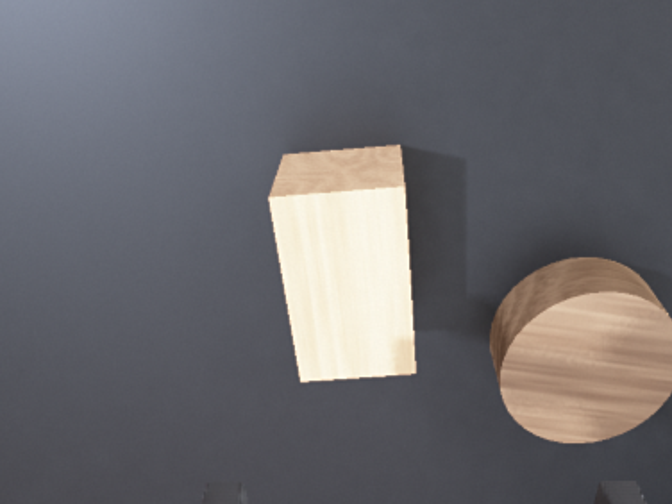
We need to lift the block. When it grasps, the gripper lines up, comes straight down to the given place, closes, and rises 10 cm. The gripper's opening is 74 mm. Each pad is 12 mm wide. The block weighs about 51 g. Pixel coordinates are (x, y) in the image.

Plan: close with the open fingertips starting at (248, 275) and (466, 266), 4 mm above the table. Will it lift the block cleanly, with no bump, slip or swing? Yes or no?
Yes
